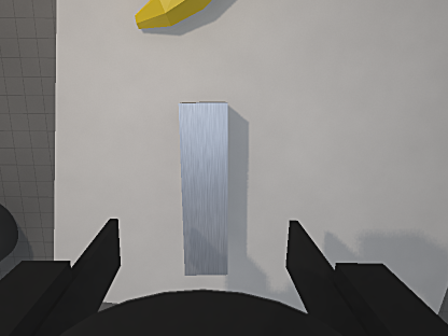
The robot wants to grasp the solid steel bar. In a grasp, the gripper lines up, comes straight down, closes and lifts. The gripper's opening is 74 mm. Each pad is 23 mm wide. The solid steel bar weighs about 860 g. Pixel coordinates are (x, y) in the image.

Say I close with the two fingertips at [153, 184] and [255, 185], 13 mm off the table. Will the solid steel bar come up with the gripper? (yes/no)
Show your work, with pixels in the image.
Way in: clear.
The fingers overlap it by 17 mm from their tips.
Width at the pads: 30 mm
Once gripped, the pads press on it head-on.
Weight: about 860 g
Center of mass: [204, 186], 0 mm horizontally from the middle of where it's gripped
The pads can hold that.
Answer: yes
